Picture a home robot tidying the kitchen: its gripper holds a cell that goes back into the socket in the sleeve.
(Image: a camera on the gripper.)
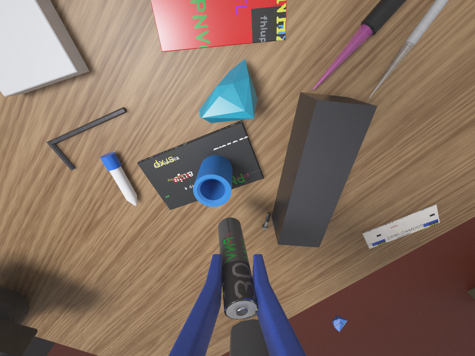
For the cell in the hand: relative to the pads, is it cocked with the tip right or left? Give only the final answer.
Left
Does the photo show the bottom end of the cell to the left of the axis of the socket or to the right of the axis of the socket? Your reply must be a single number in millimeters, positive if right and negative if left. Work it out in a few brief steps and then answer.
Tip at (229, 226), socket at (212, 191)
Gap along the axis ≈ 5.9 mm
Pushed straight in, it lands at (229, 221)
Its miss has a component of 20.4 px right
Scale that way ≈ 1.27 px/mm
Offset = 20.4 / 1.27 = 16.1 mm
Answer: +16.1
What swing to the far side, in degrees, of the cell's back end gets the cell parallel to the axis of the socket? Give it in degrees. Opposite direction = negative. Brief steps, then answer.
Tip at (229, 226)
50 mm back along its center line: (237, 283)
If it were straight, that would be at (226, 284)
The difference has a component of 1.0 px to the near side
At about 1.06 px/mm, that's 1.0 / 1.06 = 0.9 mm
Its back end leans asin(0.9 / 50) = 1° that way, so its tip points to the far side
Answer: +1
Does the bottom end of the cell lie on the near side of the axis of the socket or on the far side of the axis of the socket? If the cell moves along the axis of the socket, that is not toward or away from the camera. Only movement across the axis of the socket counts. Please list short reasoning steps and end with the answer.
Tip at (229, 226), socket at (212, 191)
Gap along the axis ≈ 5.9 mm
Pushed straight in, it lands at (229, 221)
Its miss has a component of 27.9 px to the far side
Scale that way ≈ 1.01 px/mm
Offset = 27.9 / 1.01 = 27.6 mm
Answer: Far side
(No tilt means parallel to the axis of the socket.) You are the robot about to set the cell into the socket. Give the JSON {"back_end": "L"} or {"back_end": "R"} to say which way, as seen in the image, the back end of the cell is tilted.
{"back_end": "R"}
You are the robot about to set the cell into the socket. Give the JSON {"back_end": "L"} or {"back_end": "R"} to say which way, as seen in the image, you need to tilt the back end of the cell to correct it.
{"back_end": "L"}
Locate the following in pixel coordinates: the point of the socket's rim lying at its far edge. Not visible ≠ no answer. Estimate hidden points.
(211, 201)
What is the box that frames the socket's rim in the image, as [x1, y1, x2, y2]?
[199, 180, 225, 201]
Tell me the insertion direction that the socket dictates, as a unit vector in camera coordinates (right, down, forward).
[0.00, -0.49, 0.87]
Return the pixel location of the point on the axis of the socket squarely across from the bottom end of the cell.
(211, 195)
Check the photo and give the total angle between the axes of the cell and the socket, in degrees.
8°
